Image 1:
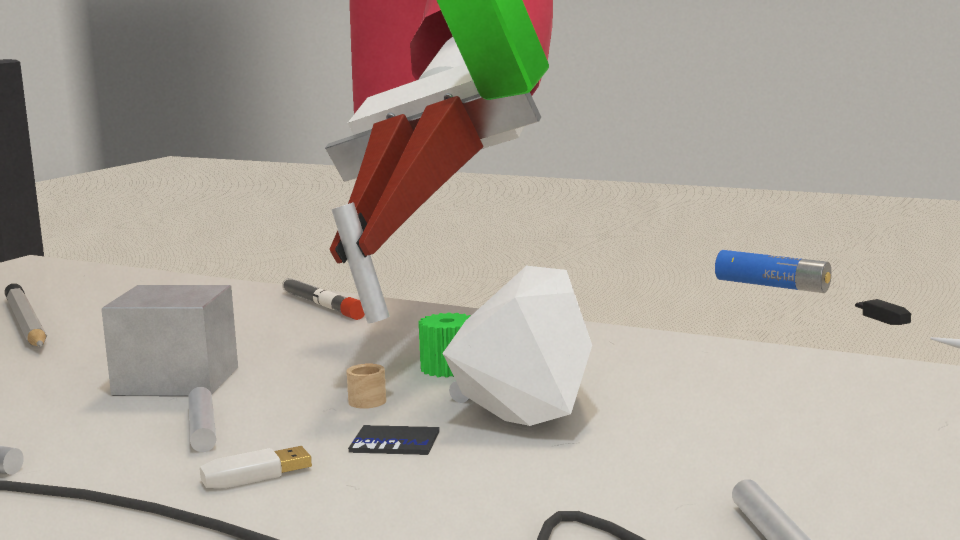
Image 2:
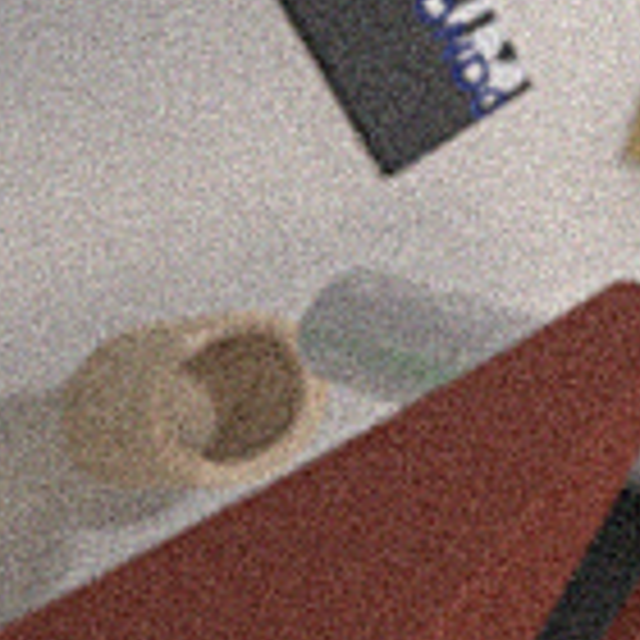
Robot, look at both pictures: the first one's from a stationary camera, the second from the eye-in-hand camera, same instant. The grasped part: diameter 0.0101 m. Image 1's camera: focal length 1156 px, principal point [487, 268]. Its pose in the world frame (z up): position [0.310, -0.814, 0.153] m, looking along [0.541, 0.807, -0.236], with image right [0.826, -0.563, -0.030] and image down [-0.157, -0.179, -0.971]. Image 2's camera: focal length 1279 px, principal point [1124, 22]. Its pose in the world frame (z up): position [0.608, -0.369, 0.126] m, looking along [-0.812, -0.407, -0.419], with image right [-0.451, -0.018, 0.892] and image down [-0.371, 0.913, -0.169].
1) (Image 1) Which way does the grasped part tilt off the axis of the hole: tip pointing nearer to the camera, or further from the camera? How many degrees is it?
nearer, 9°
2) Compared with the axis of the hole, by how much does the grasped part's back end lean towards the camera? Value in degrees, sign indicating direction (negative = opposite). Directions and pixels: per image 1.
-9
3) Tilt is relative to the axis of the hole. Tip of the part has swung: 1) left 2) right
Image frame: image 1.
2
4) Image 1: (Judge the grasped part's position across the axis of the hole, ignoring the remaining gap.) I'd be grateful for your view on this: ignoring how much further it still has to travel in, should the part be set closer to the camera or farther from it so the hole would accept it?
farther
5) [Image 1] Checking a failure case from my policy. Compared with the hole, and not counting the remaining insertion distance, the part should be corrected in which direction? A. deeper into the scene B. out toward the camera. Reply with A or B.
A
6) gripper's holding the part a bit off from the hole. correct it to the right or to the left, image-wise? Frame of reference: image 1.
to the left
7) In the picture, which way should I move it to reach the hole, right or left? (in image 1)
left
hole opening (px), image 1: [365, 369]
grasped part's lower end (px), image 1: [378, 319]
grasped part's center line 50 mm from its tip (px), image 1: [343, 208]
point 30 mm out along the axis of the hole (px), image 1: [361, 303]
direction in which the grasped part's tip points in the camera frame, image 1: [0.29, 0.95, 0.10]
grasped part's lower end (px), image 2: [353, 324]
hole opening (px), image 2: [244, 397]
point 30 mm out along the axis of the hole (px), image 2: [451, 381]
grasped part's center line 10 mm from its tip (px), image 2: [434, 350]
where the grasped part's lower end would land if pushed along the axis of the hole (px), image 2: [201, 341]
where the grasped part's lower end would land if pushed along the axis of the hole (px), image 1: [381, 369]
